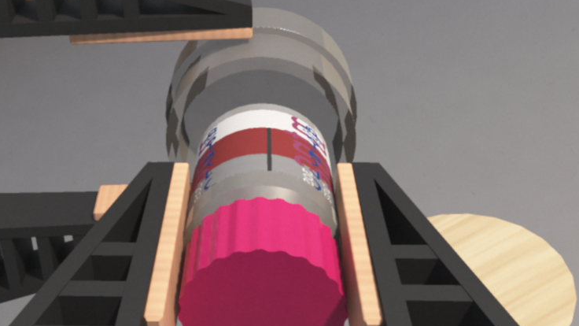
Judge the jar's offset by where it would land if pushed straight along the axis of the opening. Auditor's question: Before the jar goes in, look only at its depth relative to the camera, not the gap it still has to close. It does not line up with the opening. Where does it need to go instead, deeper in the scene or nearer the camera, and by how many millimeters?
Deeper in the scene, 4 mm

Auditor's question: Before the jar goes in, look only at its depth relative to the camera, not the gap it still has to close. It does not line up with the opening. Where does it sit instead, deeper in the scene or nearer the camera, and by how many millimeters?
Nearer the camera, 4 mm

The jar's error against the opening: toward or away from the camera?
Toward
